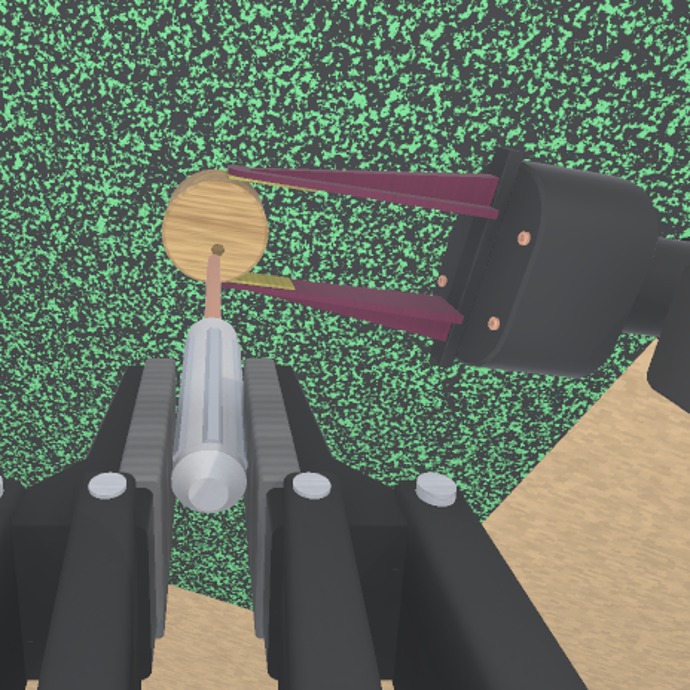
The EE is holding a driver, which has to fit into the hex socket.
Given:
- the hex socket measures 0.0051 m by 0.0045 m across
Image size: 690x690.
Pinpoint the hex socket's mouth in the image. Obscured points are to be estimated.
(217, 250)
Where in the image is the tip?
(213, 259)
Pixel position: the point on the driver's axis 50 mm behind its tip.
(212, 321)
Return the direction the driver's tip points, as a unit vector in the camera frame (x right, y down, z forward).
[0.01, -0.32, 0.95]
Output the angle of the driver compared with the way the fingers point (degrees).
4°
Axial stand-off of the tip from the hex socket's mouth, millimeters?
12 mm
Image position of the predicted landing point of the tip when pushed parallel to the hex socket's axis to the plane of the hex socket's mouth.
(214, 248)
